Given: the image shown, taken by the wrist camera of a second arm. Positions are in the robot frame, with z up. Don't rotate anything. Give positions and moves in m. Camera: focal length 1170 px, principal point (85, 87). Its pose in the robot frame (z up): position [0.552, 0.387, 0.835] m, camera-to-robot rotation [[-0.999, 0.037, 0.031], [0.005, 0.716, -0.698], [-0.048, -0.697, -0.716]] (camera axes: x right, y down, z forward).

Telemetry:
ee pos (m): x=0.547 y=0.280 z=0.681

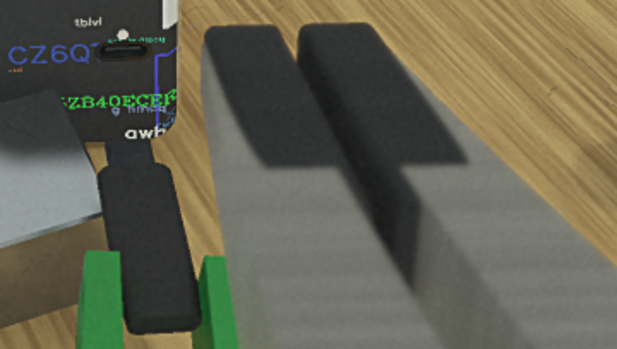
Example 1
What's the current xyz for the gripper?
x=0.547 y=0.280 z=0.681
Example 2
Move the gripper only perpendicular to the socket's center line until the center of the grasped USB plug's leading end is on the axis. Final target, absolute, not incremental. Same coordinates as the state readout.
x=0.547 y=0.280 z=0.682
